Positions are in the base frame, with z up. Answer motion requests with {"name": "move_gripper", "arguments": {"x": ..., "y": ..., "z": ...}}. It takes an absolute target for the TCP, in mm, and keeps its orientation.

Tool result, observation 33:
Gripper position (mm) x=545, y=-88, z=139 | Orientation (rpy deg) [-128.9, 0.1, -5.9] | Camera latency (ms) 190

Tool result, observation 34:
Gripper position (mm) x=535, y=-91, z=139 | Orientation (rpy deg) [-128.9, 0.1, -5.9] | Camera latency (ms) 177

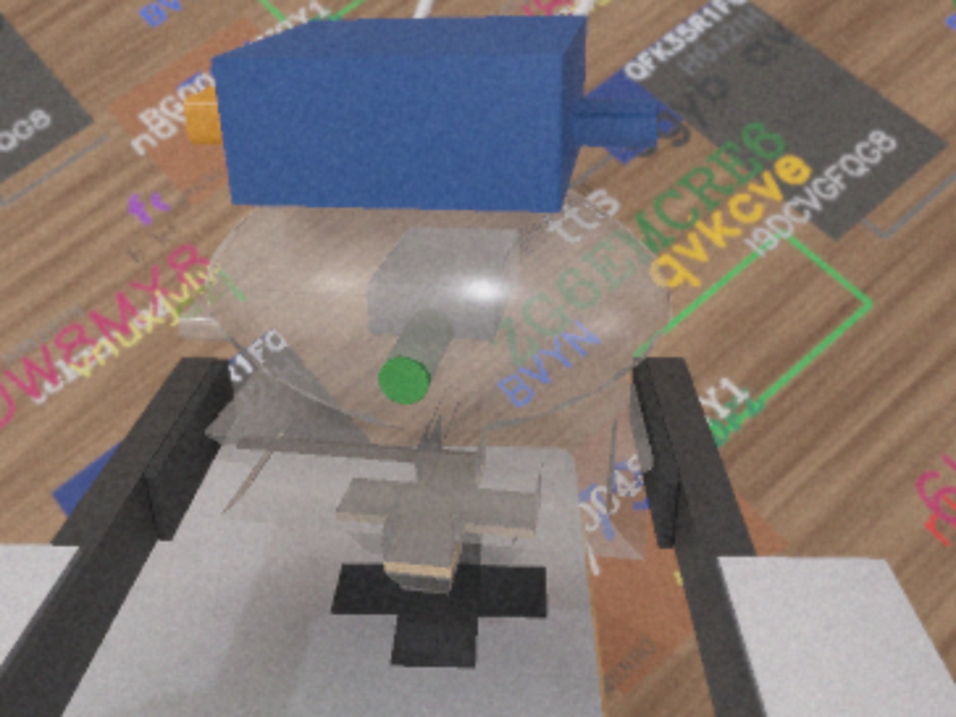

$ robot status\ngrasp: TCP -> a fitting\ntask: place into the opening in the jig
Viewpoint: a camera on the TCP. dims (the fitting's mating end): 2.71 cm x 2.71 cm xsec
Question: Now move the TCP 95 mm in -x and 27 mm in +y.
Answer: {"name": "move_gripper", "arguments": {"x": 440, "y": -64, "z": 139}}
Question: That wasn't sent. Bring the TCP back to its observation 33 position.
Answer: {"name": "move_gripper", "arguments": {"x": 545, "y": -88, "z": 139}}
